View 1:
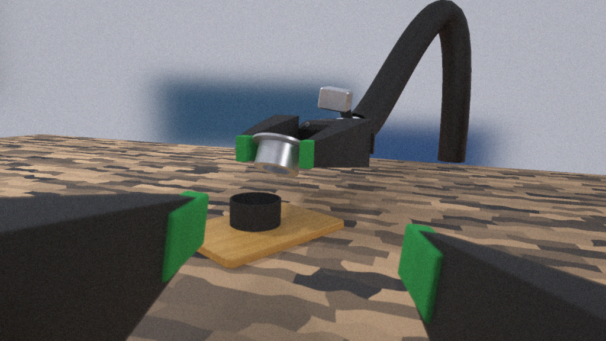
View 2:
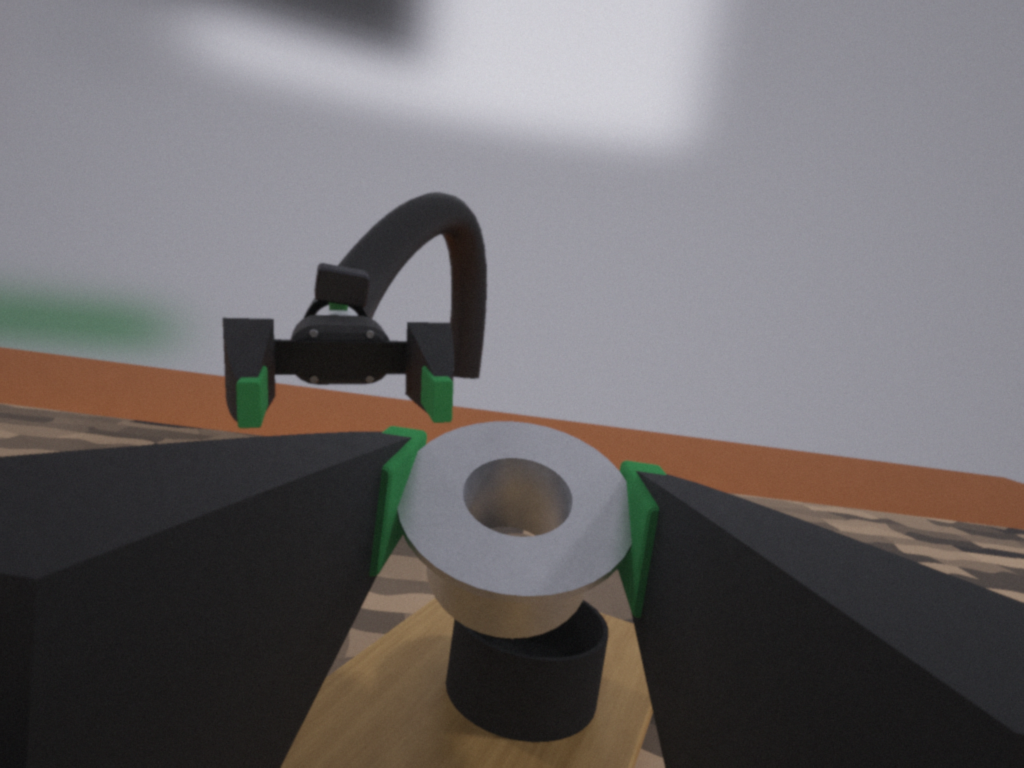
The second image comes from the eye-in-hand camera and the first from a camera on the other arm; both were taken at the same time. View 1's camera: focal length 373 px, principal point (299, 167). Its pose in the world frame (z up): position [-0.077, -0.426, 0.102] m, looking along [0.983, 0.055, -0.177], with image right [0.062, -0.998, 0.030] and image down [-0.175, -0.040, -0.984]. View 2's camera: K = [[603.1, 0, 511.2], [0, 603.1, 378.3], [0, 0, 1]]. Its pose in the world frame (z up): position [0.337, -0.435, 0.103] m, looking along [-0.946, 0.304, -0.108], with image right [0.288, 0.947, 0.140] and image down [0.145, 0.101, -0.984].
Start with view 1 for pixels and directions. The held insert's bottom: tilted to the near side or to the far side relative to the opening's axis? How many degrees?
24 degrees to the near side

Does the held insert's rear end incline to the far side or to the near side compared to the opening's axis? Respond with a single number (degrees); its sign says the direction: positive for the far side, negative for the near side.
24

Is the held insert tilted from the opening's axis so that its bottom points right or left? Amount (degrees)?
12 degrees left

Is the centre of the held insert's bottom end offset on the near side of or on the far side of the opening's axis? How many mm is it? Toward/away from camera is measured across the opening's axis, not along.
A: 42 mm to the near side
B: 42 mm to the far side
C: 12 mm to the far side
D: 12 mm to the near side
C

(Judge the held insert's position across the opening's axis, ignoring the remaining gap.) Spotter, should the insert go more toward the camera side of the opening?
Yes

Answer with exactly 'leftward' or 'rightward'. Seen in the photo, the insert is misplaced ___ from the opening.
rightward

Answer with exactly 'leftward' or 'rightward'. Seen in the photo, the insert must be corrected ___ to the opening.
leftward
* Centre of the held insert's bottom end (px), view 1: (276, 169)
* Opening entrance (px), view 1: (255, 198)
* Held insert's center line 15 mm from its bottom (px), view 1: (280, 152)
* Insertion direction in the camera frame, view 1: [-0.03, 0.98, 0.18]
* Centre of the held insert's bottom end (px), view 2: (507, 564)
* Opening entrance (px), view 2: (532, 615)
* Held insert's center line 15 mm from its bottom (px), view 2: (514, 517)
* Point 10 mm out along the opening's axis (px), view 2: (537, 579)
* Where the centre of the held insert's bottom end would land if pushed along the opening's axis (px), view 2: (495, 649)
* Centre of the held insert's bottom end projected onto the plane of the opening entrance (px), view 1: (275, 194)

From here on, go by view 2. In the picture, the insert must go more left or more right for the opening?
More right

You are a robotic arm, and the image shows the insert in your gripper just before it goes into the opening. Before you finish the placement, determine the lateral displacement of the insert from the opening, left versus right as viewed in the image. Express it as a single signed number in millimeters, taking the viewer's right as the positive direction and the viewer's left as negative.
-8 mm
